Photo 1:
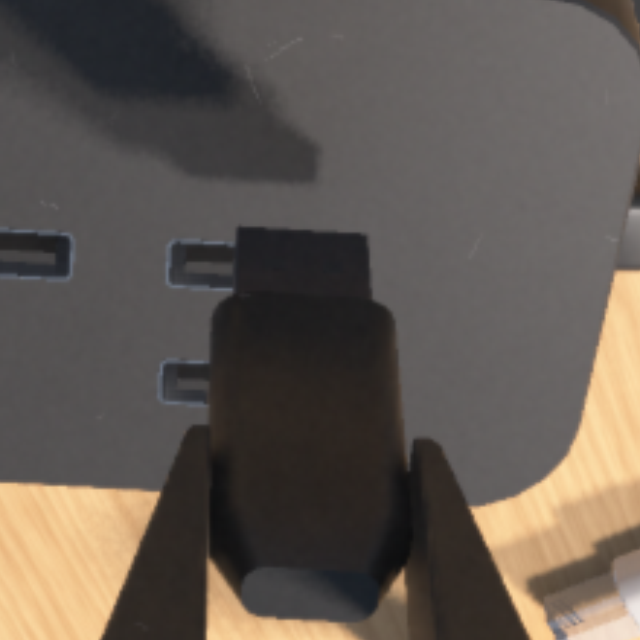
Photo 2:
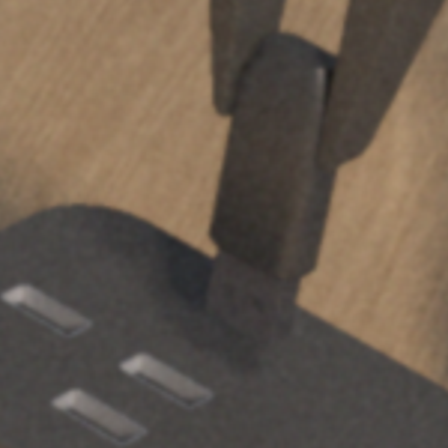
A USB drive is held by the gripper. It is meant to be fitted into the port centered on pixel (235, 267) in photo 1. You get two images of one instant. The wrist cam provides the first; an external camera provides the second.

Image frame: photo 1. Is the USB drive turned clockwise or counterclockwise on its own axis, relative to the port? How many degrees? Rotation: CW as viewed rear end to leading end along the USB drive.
0.0°
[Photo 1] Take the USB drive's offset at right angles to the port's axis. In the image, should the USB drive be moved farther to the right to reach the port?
No
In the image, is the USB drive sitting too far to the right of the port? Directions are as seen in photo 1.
Yes
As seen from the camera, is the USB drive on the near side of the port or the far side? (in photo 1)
near
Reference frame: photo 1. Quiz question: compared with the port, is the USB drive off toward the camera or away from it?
Toward it
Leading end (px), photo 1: (300, 248)
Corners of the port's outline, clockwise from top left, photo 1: (171, 241), (302, 249), (297, 292), (168, 284)
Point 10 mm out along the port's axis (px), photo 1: (234, 330)
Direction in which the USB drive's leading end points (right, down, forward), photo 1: [0.02, -0.64, 0.77]
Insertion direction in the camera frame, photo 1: [0.02, -0.64, 0.77]
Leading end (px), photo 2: (246, 324)
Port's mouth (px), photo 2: (166, 380)
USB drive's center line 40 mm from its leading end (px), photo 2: (297, 80)
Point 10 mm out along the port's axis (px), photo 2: (177, 322)
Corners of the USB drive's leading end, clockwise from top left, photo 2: (203, 311), (223, 300), (289, 338), (270, 349)
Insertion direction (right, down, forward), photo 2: [-0.07, 0.83, 0.56]
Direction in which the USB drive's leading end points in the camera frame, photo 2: [-0.07, 0.83, 0.56]
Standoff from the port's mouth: 9 mm
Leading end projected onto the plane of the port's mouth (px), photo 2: (235, 376)
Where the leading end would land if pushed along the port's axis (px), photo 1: (298, 193)
